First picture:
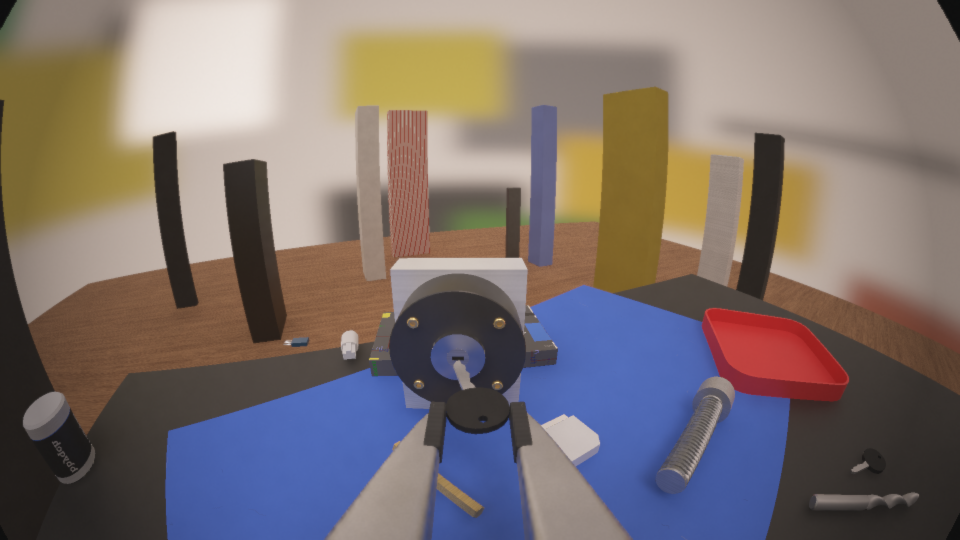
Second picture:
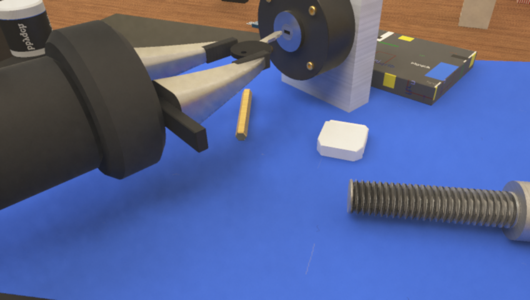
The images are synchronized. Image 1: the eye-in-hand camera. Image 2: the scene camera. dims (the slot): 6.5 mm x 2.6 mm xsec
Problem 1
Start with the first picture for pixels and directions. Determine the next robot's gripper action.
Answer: Swing the grasped key's tail end 15° left, pivoting on its leading end. Move the grasped key 2 mm away from the camera. Then push it straight in.
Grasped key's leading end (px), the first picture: (458, 362)
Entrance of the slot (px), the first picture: (457, 358)
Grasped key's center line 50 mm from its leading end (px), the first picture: (485, 428)
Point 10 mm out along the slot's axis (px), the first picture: (456, 368)
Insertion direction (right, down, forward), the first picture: [0.00, -0.32, 0.95]
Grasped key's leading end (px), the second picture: (281, 32)
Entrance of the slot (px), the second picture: (287, 32)
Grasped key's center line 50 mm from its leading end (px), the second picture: (240, 56)
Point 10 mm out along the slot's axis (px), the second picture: (277, 35)
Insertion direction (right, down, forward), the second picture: [0.76, -0.40, 0.52]
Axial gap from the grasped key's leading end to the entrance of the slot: 6 mm
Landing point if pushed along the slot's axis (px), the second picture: (287, 30)
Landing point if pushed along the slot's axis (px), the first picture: (458, 356)

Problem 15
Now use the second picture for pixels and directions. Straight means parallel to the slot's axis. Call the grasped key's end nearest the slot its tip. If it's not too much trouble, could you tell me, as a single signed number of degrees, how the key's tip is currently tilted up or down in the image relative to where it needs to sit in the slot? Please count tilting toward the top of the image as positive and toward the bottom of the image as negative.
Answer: +7°

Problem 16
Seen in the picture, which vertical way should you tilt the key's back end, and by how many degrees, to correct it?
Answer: Up, 7°
